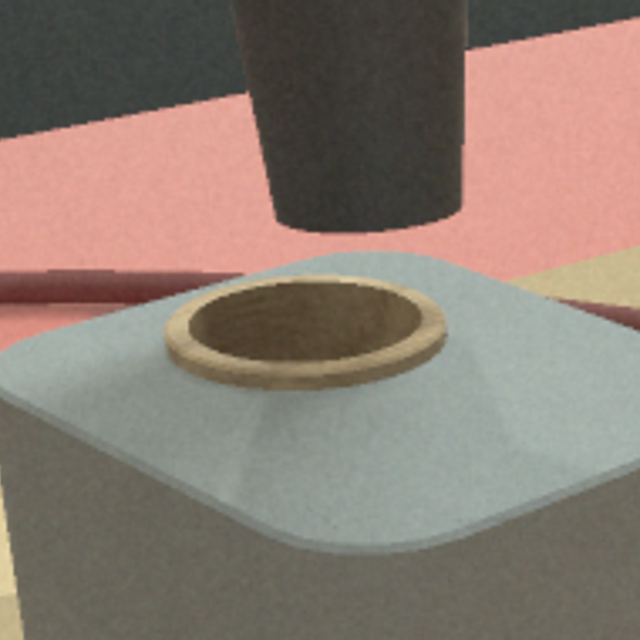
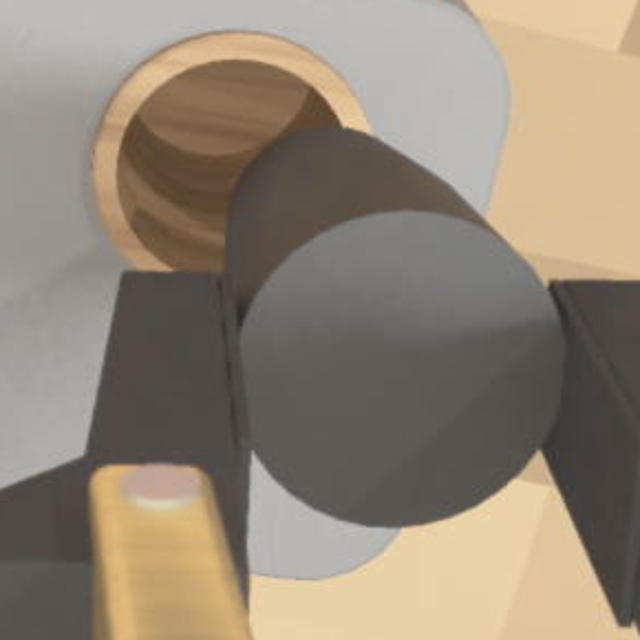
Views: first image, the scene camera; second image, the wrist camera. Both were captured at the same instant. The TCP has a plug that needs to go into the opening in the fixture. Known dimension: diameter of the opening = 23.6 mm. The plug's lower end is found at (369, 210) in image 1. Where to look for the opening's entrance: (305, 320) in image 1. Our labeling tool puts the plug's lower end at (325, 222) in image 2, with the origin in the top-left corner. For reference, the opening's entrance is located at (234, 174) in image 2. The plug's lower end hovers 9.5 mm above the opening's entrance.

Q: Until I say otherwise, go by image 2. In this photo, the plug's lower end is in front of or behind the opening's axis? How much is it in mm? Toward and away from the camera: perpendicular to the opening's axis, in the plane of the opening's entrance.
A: behind, 3.7 mm
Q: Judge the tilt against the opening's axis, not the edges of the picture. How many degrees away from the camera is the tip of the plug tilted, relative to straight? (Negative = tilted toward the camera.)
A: 4°
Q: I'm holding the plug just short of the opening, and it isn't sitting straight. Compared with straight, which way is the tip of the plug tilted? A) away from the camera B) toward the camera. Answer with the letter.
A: A
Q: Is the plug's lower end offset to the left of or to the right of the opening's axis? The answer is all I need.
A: right
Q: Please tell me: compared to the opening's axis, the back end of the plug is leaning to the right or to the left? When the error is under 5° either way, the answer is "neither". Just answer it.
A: neither
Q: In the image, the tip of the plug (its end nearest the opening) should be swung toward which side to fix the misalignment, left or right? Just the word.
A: right
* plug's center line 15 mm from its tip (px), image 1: (354, 56)
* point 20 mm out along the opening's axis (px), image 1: (291, 120)
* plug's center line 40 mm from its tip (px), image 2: (388, 350)
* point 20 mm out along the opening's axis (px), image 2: (243, 240)
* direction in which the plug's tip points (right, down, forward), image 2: [-0.03, -0.30, 0.95]
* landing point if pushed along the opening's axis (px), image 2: (316, 192)
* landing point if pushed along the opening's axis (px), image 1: (374, 301)
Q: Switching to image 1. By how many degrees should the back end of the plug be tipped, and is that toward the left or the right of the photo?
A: 2°, toward the right.
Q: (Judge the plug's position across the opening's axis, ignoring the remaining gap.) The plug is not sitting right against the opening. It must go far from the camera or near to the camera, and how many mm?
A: Near to the camera, by 4.8 mm.
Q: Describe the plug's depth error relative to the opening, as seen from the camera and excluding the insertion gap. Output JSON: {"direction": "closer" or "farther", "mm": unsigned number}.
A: {"direction": "farther", "mm": 4.8}
